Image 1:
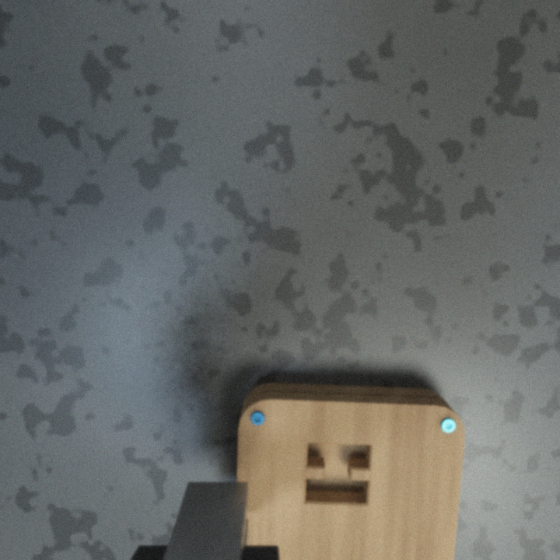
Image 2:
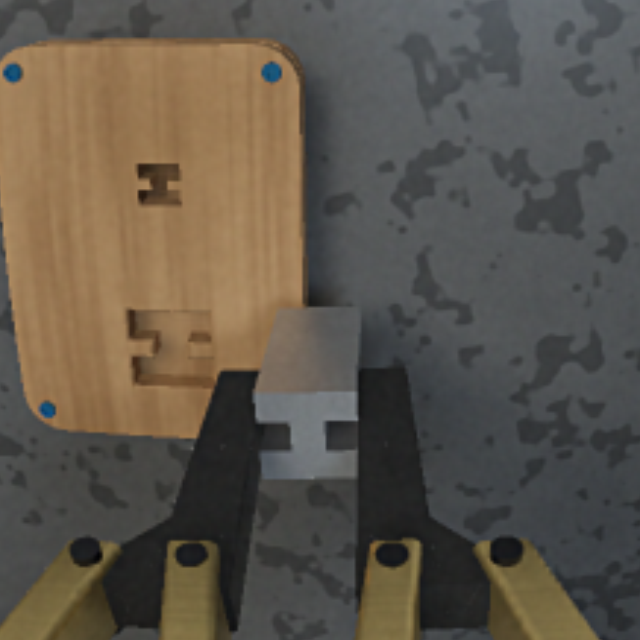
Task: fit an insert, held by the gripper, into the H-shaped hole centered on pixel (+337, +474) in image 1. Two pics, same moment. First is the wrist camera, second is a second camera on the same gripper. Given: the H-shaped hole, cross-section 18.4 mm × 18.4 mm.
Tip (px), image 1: (218, 509)
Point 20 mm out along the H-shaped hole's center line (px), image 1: (345, 512)
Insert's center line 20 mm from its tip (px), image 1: (209, 556)
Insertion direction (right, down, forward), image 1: [0.00, -0.14, 0.99]
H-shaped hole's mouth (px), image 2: (170, 350)
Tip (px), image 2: (321, 344)
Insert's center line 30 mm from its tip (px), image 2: (311, 413)
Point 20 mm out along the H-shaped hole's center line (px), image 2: (149, 392)
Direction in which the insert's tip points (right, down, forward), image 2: [-0.04, -0.18, 0.98]
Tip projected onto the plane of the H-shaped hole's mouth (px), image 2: (323, 326)
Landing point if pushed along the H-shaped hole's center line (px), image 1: (222, 491)
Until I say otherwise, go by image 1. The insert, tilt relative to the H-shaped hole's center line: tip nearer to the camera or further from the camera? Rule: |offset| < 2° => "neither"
neither
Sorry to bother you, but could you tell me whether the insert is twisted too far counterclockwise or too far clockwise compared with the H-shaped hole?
Counterclockwise
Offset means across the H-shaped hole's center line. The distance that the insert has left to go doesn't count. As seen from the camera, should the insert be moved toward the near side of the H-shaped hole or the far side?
near
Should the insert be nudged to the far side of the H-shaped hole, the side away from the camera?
No
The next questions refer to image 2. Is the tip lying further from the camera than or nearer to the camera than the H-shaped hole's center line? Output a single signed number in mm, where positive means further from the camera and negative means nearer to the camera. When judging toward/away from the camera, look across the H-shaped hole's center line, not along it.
-17.4
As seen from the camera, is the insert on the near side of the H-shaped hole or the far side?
near
